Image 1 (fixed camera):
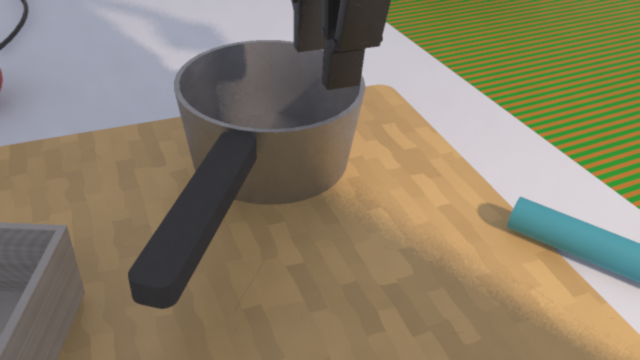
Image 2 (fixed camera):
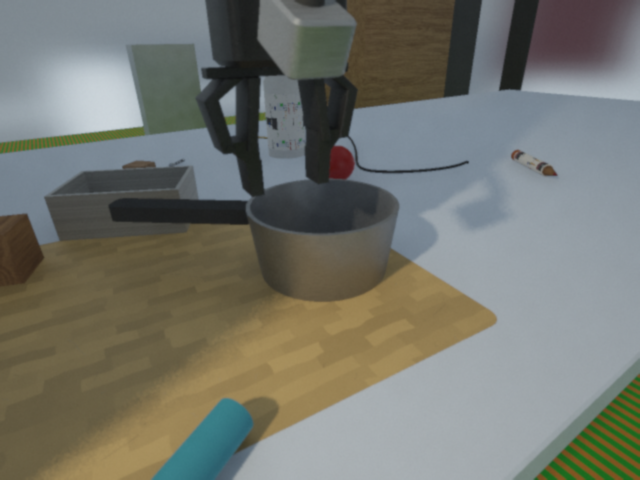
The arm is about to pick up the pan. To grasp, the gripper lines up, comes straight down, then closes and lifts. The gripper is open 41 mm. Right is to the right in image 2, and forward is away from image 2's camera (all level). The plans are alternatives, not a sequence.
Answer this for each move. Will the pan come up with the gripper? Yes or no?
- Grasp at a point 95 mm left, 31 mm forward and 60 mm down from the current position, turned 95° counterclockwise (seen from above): No
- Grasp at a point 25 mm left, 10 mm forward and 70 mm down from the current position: Yes
